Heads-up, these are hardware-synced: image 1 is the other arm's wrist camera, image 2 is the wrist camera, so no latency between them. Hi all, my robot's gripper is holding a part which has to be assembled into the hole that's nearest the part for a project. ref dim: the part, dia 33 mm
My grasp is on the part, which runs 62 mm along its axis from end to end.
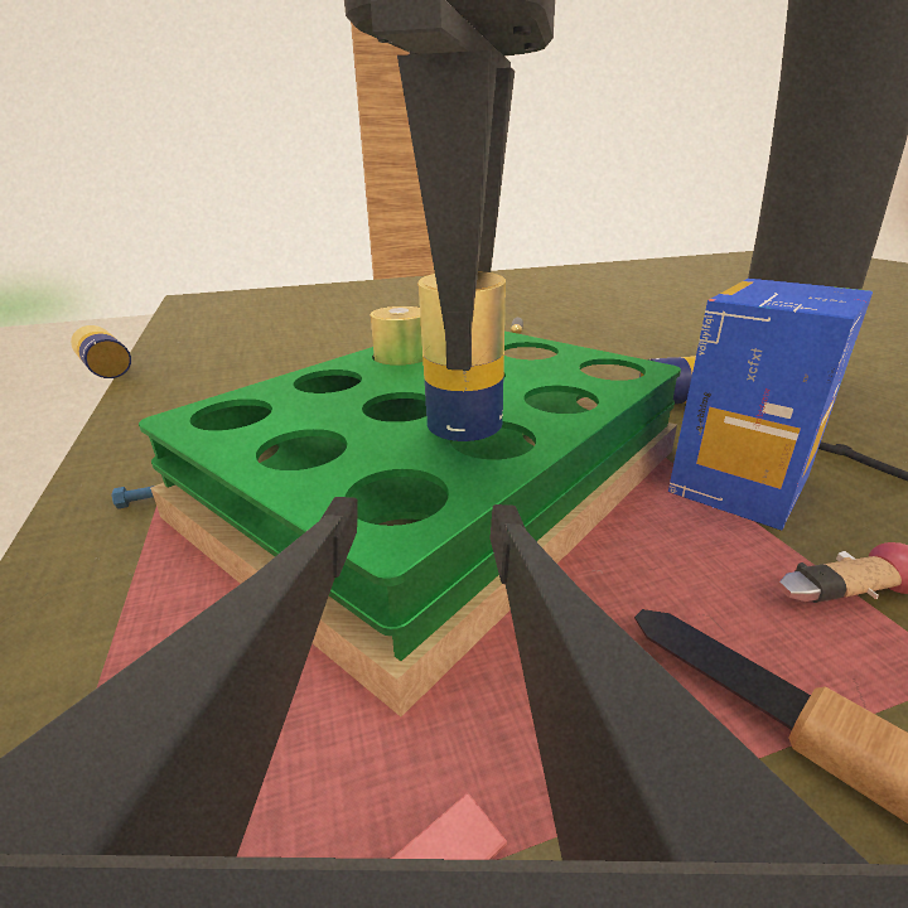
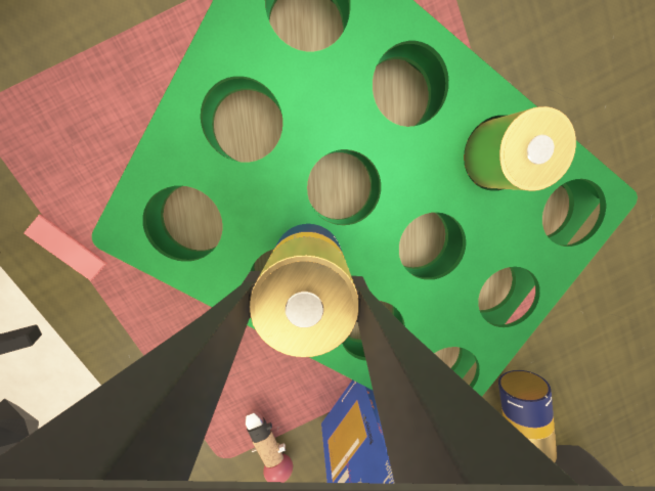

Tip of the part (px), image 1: [464, 423]
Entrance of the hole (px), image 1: [492, 438]
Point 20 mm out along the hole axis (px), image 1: [493, 393]
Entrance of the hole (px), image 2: [284, 281]
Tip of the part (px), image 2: [308, 256]
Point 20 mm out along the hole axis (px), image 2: [283, 297]
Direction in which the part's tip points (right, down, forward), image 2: [-0.04, -0.22, 0.97]
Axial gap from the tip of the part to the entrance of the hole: 1.0 mm
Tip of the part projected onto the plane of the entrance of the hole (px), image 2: [308, 256]
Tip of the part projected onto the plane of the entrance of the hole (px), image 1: [464, 425]
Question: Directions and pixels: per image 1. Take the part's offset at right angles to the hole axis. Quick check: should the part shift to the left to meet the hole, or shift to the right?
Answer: It should shift to the right.
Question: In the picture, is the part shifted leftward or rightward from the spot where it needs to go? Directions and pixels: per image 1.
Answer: It's shifted leftward.
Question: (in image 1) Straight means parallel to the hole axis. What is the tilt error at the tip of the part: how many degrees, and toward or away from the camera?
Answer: 3° away from the camera
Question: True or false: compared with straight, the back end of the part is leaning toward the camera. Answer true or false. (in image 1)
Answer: true
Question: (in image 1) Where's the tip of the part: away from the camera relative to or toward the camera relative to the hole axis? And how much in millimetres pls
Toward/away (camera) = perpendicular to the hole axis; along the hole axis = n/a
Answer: 13.2 mm away
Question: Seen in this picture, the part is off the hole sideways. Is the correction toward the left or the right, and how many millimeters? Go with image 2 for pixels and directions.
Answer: Toward the left, 11.7 mm
